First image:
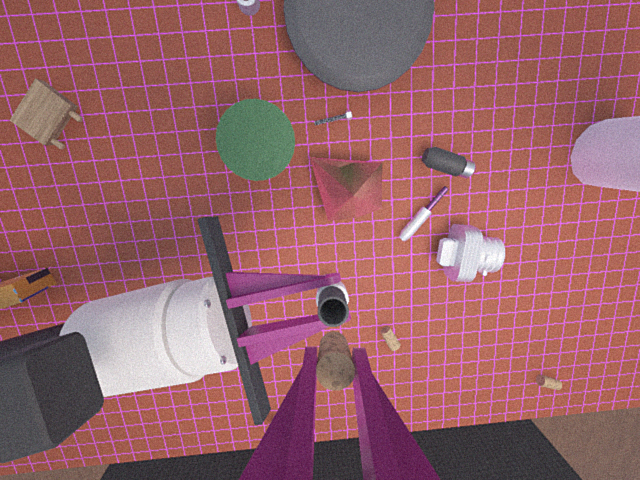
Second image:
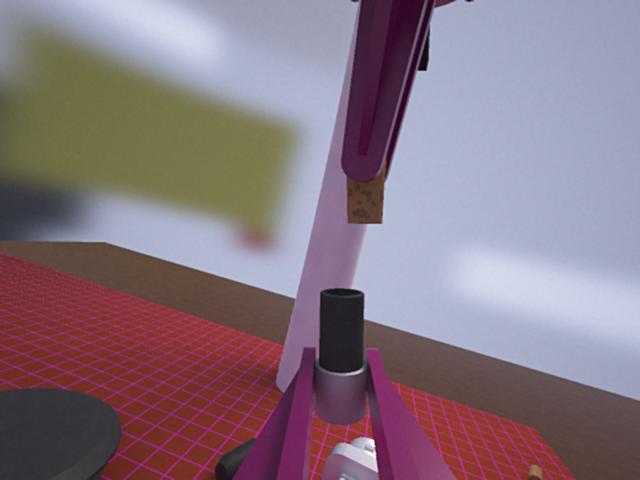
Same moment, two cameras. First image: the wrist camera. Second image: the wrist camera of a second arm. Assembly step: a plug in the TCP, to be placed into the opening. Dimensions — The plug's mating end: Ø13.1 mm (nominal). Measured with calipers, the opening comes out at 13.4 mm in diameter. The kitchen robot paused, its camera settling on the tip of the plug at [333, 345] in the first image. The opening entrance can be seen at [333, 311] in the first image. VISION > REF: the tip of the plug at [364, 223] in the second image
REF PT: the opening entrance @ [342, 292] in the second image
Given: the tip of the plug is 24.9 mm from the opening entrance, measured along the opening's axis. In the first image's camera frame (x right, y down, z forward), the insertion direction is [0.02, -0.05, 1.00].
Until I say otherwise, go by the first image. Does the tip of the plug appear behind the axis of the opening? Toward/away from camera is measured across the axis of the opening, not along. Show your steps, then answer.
The first image: tip at [333, 345], opening at [333, 311]
The second image: tip at [364, 223], opening at [342, 292]
Let g be the gap along the axis, d the offset away from the first image's camera, and s the offset to the right in the first image
s ≈ -1.0 mm
In the first image it looks 14.0 mm out along the axis: 0.27 g + 0.96 d + 0.01 s = 14.0
In the second image it looks 24.0 mm out along the axis: 0.98 g - 0.03 d + 0.19 s = 24.0
Solving: g = 24.9 mm, d = 7.6 mm
=> Yes
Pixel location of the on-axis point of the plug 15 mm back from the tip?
[334, 359]
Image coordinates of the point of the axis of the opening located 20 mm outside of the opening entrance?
[334, 323]
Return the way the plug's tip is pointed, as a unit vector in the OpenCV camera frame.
[0.02, -0.05, 1.00]
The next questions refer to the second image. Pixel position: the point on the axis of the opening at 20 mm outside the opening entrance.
[343, 237]
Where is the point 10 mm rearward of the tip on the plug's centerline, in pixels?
[365, 195]
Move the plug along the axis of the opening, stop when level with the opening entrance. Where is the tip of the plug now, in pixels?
[363, 293]
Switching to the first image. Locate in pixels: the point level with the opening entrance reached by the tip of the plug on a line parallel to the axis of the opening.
[332, 326]
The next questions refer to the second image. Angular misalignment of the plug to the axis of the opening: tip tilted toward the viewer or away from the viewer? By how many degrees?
0°
